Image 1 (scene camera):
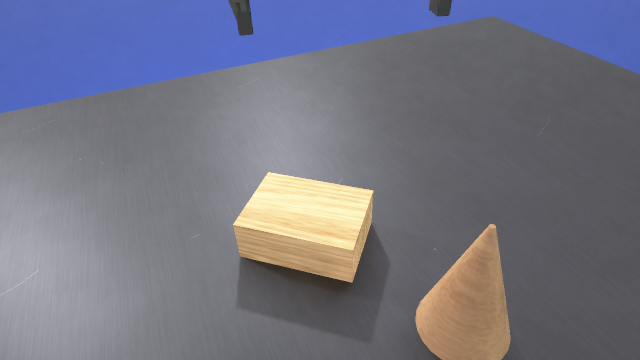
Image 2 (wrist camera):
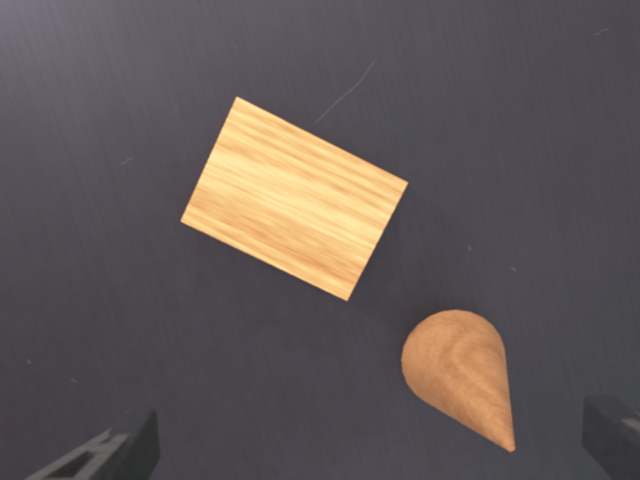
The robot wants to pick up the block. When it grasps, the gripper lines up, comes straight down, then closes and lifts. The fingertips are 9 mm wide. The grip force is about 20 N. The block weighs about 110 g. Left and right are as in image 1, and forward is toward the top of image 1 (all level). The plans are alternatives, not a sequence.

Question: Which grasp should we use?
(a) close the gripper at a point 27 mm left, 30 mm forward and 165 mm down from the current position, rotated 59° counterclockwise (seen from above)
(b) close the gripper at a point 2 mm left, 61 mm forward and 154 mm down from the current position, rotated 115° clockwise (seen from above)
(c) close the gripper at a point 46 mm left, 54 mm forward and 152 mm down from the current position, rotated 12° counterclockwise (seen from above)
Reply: (a)

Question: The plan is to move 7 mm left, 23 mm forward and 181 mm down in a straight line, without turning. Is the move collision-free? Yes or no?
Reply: No

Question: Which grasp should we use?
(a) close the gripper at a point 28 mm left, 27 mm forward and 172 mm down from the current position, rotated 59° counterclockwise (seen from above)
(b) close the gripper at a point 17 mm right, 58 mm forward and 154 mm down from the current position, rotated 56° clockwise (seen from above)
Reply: (a)

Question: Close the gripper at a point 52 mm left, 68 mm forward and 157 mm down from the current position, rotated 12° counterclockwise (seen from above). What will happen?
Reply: It slips out as the fingers close.

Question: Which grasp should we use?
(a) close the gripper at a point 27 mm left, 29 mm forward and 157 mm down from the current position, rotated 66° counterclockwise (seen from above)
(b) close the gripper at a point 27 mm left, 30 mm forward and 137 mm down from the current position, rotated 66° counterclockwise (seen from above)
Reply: (a)
